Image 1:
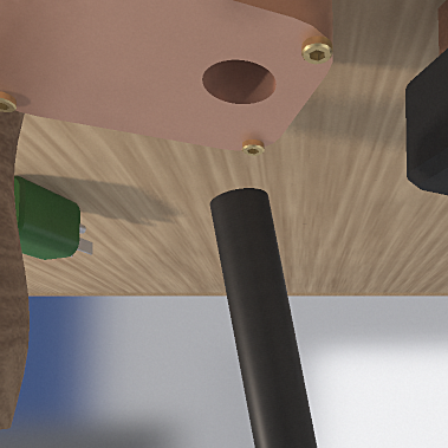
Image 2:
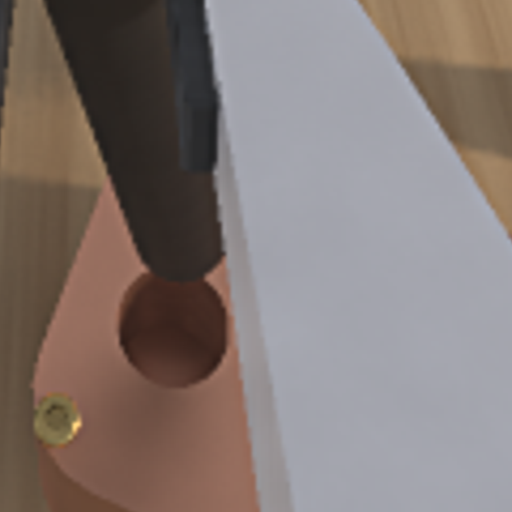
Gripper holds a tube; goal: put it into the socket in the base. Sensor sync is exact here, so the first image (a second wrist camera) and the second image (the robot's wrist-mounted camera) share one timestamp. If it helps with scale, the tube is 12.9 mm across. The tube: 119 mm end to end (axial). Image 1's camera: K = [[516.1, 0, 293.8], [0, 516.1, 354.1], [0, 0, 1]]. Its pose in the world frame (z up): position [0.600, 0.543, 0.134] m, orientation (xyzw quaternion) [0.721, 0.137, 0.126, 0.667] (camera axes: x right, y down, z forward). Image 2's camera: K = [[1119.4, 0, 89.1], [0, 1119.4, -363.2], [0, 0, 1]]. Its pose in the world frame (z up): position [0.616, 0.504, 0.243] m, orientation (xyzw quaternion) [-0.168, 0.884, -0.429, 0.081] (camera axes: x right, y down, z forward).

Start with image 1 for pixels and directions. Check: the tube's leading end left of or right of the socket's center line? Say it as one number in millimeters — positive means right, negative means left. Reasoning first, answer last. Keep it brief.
Tip at (239, 200), socket at (239, 83)
Gap along the axis ≈ 25.7 mm
Pushed straight in, it lands at (240, 88)
Its miss has a component of 0.7 px right
Scale that way ≈ 4.58 px/mm
Offset = 0.7 / 4.58 = 0.2 mm
Answer: 0.2

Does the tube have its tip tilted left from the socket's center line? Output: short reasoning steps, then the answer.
Tip at (239, 200)
30 mm back along its center line: (264, 335)
If it were straight, that would be at (238, 337)
The difference has a component of 26.7 px right
At about 4.7 px/mm, that's 26.7 / 4.7 = 5.7 mm
Its back end leans asin(5.7 / 30) = 11° that way, so its tip points left
Answer: yes

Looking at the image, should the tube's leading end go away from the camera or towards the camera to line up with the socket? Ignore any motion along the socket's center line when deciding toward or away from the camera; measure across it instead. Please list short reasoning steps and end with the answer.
Image 1: tip at (239, 200), socket at (239, 83)
Image 2: tip at (181, 229), socket at (173, 324)
Let g be the gap along the axis, d the offset away from image 1's camera, and s the offset to the right in image 1
s ≈ 0.2 mm
In image 1 it looks 22.7 mm out along the axis: 0.85 g + 0.53 d = 22.7
In image 2 it looks 10.6 mm out along the axis: 0.35 g + 0.93 d - 0.07 s = 10.6
Solving: g = 25.6 mm, d = 1.8 mm
Answer: towards
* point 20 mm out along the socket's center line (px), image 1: (238, 172)
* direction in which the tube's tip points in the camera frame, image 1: [-0.19, -0.98, 0.07]
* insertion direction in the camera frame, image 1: [0.00, -1.00, 0.08]
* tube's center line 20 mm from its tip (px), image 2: (158, 153)
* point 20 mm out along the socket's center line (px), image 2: (180, 262)
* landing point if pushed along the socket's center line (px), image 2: (172, 311)
